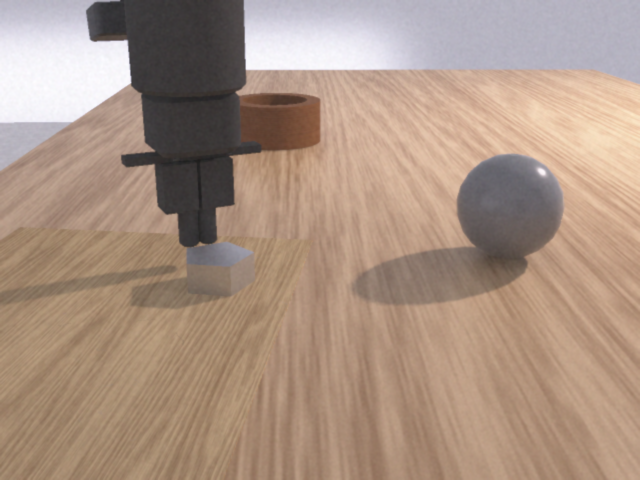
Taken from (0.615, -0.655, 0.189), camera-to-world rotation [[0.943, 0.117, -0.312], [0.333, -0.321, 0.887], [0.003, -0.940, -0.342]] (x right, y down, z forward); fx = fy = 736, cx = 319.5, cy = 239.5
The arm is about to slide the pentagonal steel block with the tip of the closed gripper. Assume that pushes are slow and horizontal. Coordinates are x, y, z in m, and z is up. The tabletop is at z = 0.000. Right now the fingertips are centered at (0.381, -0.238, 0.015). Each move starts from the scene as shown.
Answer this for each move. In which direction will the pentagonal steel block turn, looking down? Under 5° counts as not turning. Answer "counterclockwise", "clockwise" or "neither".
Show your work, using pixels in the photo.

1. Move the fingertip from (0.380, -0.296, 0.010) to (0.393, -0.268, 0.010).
Center of mass: (217, 268)
Path: (153, 281) to (194, 267)
Looking along the push, its line passes 0.012 m left of the center of mass.
Pushing on the left turns it clockwise.
Answer: clockwise

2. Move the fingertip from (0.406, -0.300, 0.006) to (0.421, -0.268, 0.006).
Center of mass: (217, 268)
Path: (187, 295) to (233, 279)
Looking along the push, its line passes 0.013 m right of the center of mass.
Pushing on the right turns it counterclockwise.
Answer: counterclockwise
